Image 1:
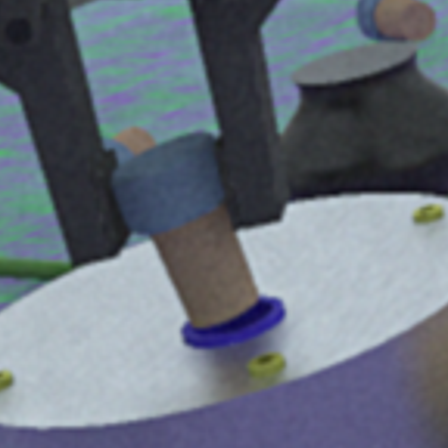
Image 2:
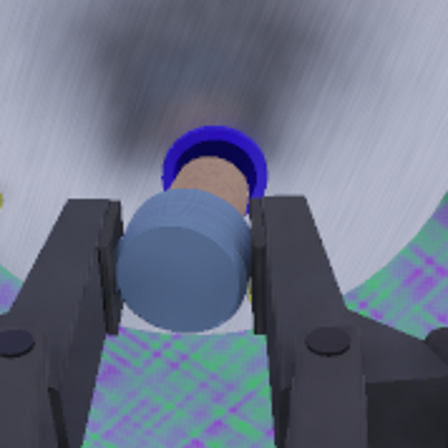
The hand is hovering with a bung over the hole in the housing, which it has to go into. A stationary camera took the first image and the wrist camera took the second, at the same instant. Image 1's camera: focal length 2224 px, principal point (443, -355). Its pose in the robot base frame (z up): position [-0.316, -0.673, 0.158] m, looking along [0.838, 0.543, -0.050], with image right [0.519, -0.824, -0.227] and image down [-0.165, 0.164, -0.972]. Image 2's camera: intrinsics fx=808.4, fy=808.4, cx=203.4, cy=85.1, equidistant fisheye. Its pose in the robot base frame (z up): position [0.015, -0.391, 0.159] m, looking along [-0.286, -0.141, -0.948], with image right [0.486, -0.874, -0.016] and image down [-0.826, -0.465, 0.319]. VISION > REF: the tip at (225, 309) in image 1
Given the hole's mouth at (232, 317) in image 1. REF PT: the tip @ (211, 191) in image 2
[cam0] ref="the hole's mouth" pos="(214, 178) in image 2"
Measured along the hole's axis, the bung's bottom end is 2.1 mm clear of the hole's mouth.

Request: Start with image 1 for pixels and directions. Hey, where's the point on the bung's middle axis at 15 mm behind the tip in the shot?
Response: (191, 228)

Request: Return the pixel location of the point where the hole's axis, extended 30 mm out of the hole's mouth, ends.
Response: (191, 148)

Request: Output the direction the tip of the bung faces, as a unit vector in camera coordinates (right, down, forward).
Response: [0.38, 0.93, 0.03]

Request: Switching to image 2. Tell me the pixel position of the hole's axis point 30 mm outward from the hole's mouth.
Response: (213, 271)

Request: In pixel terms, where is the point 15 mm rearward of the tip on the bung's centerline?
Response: (195, 233)

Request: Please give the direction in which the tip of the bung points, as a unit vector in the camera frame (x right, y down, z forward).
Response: [0.17, -0.31, 0.94]

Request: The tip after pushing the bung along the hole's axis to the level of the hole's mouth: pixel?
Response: (211, 185)

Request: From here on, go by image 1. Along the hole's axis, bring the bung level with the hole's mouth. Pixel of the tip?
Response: (228, 320)

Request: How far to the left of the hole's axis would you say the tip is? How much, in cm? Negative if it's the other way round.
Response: +0.08

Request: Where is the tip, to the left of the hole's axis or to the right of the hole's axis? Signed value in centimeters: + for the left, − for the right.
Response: +0.08

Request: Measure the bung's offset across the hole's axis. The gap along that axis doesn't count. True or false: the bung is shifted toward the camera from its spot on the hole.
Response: True

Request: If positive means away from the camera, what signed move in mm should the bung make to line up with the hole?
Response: +1.2 mm

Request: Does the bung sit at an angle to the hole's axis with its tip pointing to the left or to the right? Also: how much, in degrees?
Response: 9° right

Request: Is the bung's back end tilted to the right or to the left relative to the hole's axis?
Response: Left

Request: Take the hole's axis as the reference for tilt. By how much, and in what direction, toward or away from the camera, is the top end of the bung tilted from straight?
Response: 2° away from the camera

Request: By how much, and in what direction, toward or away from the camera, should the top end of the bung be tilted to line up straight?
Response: 2° toward the camera

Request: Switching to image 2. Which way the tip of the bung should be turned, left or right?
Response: It should be turned to the left.

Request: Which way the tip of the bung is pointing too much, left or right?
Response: It points too much to the right.
